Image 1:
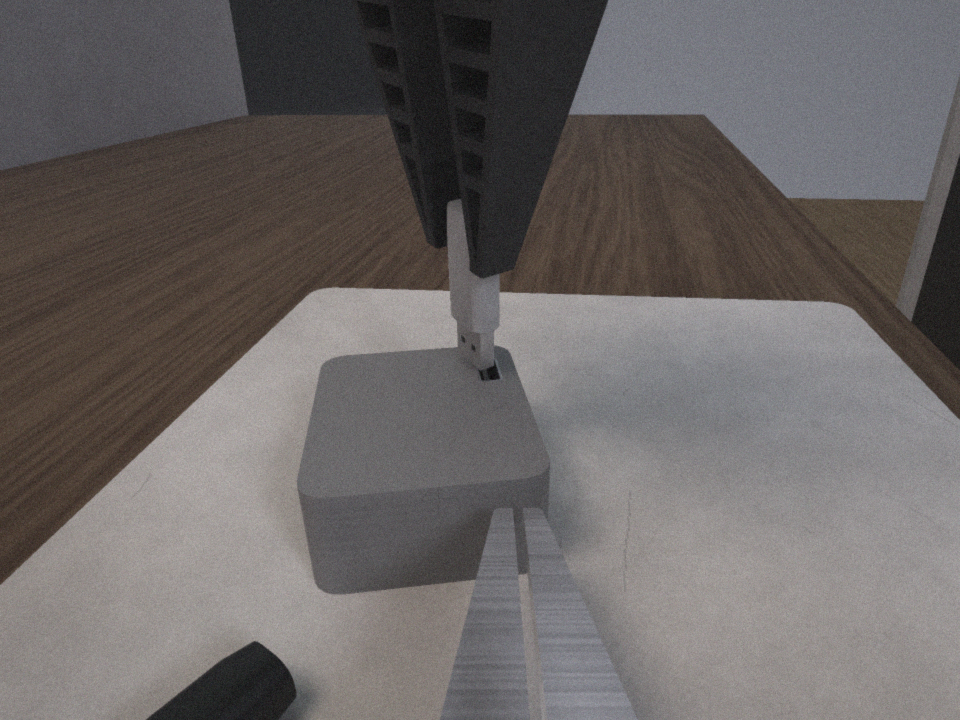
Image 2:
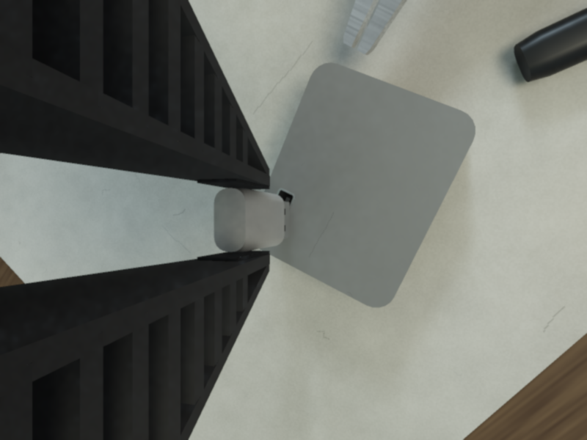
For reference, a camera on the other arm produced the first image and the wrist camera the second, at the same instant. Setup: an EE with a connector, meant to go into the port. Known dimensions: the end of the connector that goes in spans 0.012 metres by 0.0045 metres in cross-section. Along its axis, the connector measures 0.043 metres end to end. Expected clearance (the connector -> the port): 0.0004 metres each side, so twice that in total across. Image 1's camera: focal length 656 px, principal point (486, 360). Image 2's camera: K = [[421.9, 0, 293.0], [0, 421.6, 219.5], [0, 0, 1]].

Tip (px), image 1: (475, 358)
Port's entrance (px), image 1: (488, 369)
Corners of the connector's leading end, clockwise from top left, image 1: (457, 351), (471, 347), (494, 366), (480, 371)
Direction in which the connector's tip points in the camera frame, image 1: [0.01, 0.84, 0.54]
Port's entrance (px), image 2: (280, 209)
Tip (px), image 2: (283, 220)
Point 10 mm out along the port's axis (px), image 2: (269, 212)
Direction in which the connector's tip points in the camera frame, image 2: [0.27, 0.00, 0.96]
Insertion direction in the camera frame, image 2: [0.32, -0.10, 0.94]
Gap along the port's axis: 0.0025 m
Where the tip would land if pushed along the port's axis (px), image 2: (285, 219)
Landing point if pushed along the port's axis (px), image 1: (475, 366)

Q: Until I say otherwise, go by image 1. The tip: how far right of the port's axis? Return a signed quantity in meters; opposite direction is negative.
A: -0.0033

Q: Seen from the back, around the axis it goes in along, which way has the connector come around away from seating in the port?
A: Counterclockwise

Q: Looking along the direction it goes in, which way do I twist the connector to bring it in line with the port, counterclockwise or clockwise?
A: Twist it 25° clockwise.

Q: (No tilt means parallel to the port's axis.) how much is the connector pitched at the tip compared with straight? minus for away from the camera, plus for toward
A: -6°

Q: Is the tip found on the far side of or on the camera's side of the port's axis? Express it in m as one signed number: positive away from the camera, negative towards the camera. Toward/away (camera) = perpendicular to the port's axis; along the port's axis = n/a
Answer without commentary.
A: 0.0018

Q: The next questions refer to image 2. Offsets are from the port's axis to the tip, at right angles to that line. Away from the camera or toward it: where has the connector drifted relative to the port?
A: Toward it

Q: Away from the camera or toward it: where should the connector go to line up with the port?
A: Away from it
